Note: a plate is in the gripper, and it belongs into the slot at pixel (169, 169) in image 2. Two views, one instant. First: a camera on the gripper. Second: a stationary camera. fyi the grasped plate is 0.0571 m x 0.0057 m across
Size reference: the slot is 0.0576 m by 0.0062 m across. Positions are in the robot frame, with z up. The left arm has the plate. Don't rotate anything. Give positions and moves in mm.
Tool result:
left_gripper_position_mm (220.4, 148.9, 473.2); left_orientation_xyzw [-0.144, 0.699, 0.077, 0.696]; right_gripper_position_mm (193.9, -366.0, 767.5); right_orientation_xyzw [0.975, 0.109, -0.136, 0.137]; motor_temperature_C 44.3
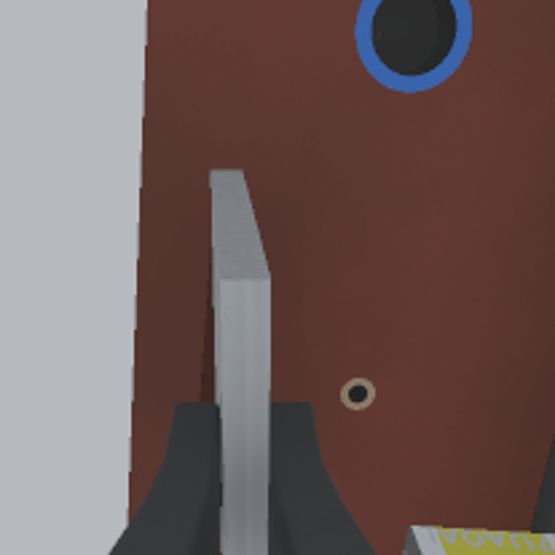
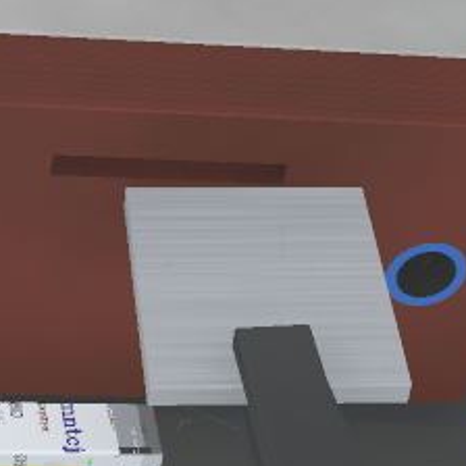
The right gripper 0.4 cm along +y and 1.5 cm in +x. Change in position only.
(15.0, 4.0, 0.0)
